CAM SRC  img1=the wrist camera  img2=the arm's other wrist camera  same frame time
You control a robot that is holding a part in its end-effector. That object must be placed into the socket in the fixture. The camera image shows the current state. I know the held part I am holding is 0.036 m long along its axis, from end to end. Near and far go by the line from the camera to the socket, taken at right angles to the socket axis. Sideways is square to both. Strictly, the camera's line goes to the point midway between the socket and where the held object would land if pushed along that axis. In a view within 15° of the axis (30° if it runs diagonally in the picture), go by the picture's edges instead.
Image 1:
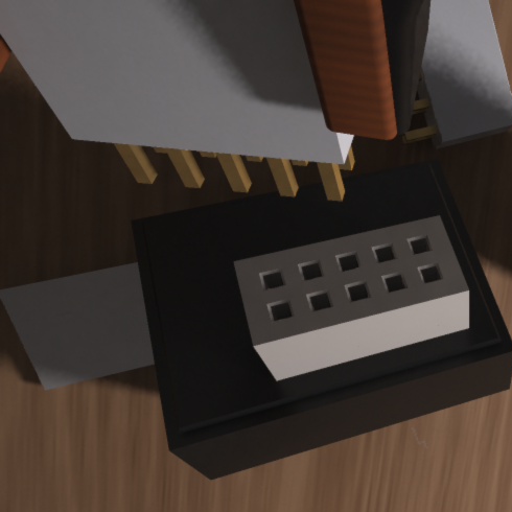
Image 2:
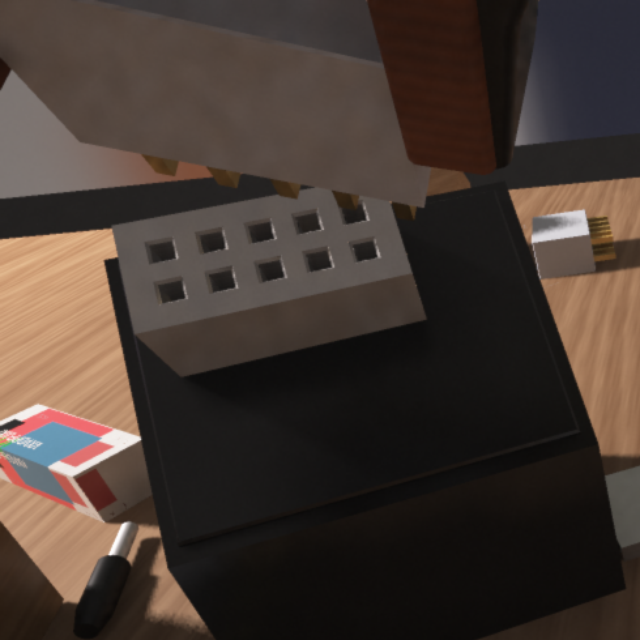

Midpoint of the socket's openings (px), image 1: (353, 276)
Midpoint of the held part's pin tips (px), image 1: (249, 171)
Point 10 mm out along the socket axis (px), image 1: (344, 247)
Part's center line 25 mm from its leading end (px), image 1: (187, 22)
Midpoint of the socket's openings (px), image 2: (265, 250)
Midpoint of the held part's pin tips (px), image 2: (295, 164)
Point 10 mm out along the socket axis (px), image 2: (242, 213)
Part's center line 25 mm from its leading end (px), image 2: (228, 32)
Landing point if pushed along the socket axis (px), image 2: (344, 269)
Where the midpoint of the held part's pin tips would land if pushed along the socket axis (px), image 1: (289, 262)
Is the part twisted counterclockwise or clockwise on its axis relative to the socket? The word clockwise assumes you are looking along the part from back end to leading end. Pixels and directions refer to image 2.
Clockwise
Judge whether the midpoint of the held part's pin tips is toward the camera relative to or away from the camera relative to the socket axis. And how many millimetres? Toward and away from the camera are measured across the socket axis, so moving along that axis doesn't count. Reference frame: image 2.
Toward, 9 mm
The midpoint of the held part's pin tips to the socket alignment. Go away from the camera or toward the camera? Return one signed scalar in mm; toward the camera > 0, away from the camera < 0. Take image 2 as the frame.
-9
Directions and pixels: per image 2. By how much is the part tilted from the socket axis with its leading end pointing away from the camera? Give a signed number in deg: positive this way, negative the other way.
7
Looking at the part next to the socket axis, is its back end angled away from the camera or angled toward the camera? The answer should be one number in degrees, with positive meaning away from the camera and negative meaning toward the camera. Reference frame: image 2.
-7
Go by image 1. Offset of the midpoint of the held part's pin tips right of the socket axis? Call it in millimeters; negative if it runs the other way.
-11
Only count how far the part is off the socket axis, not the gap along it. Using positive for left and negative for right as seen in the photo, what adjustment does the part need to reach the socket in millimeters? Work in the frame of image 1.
-11 mm
